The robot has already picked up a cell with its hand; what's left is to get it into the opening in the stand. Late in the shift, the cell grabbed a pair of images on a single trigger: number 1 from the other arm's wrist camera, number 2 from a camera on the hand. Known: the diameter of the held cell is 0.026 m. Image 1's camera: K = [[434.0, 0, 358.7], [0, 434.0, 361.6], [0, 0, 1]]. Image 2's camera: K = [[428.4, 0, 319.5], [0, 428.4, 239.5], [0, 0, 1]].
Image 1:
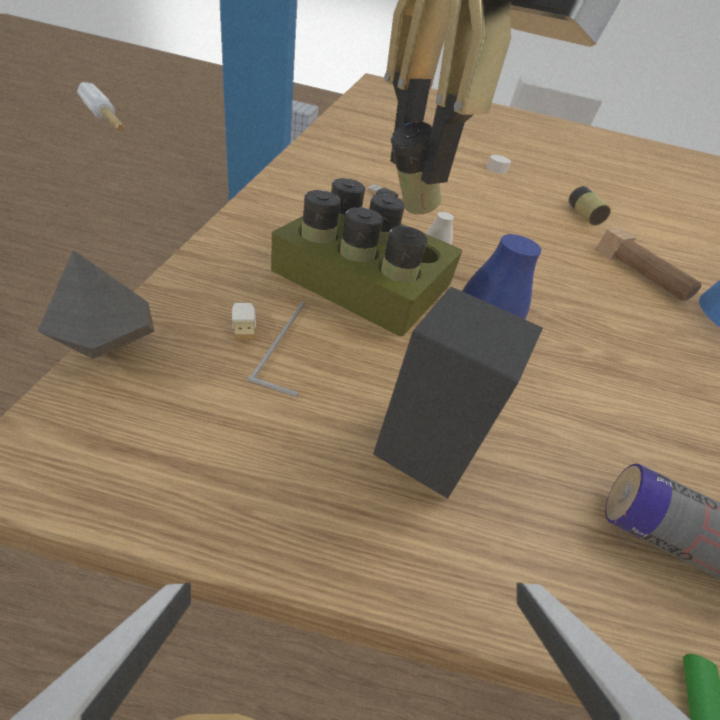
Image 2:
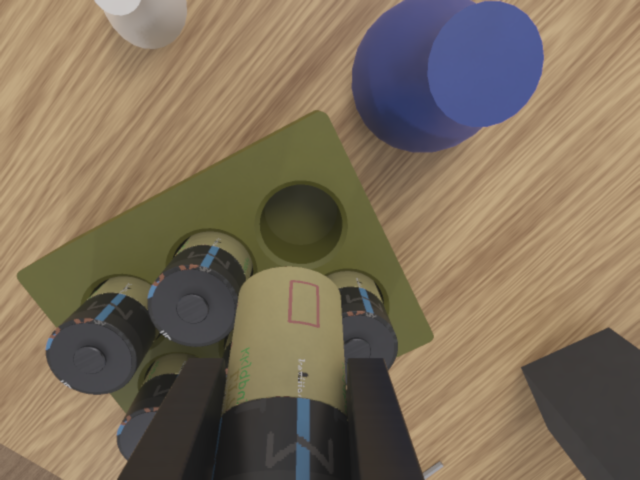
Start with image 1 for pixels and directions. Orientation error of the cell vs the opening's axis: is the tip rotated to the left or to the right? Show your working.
Tip at (422, 202)
50 mm back along its center line: (411, 133)
If it were straight, that would be at (444, 124)
The difference has a component of 28.2 px to the left
At about 1.64 px/mm, that's 28.2 / 1.64 = 17.2 mm
Its tail end leans asin(17.2 / 50) = 20° that way, so its tip points to the right
=> Right
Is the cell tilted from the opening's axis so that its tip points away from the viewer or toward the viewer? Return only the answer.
Away
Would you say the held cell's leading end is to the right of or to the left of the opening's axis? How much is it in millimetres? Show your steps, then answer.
Tip at (422, 202), opening at (420, 251)
Gap along the axis ≈ 38.5 mm
Pushed straight in, it lands at (409, 251)
Its miss has a component of 10.6 px to the left
Scale that way ≈ 1.32 px/mm
Offset = 10.6 / 1.32 = 8.0 mm
=> 8.0 mm left
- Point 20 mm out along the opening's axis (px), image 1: (427, 227)
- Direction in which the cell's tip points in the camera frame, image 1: [0.26, 0.53, 0.81]
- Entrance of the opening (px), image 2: (301, 226)
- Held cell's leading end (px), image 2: (290, 298)
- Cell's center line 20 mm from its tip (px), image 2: (287, 370)
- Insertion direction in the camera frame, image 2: [-0.05, -0.31, 0.95]
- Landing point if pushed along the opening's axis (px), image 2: (292, 249)
